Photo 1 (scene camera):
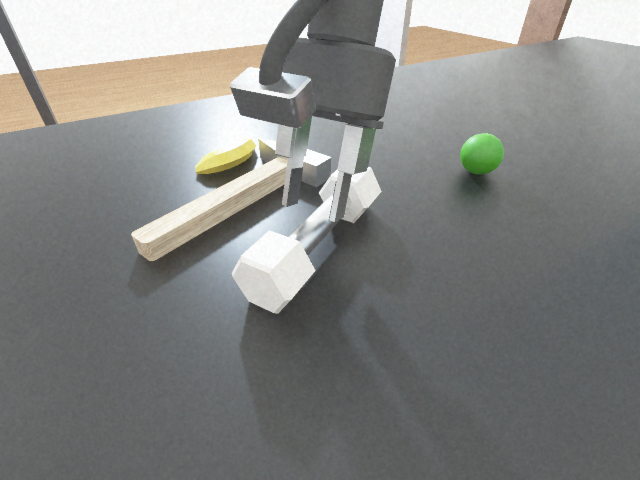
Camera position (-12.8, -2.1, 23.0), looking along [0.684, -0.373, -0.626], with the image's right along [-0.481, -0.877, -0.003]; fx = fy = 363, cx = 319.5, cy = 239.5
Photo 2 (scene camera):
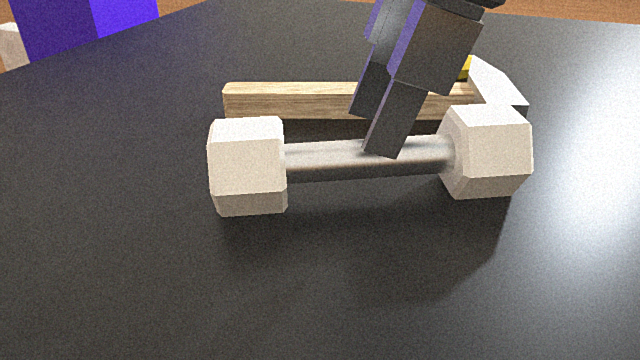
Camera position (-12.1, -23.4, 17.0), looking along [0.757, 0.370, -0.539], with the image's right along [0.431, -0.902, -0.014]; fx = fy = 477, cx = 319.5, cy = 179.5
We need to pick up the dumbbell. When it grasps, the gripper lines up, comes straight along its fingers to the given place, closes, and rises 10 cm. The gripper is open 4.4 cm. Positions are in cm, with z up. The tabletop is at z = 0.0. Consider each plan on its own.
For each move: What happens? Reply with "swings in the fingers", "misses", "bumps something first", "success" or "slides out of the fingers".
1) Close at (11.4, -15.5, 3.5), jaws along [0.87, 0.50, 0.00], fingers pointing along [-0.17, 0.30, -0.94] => slides out of the fingers
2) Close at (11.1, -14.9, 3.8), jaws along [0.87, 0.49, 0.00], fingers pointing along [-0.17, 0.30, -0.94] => slides out of the fingers
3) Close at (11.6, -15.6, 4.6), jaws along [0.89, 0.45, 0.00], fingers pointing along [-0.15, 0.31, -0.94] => misses
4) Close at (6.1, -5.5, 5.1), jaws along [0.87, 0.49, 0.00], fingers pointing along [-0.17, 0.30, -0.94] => misses
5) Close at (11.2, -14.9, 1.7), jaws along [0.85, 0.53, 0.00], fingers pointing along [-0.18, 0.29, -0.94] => success
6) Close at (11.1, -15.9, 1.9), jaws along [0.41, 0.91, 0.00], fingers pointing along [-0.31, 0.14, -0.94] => bumps something first
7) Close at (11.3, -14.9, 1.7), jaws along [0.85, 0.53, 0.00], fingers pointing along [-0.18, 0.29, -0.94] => success
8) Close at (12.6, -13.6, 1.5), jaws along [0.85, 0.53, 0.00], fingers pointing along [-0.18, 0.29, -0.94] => bumps something first
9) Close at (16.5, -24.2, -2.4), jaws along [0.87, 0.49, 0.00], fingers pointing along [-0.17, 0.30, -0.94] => bumps something first
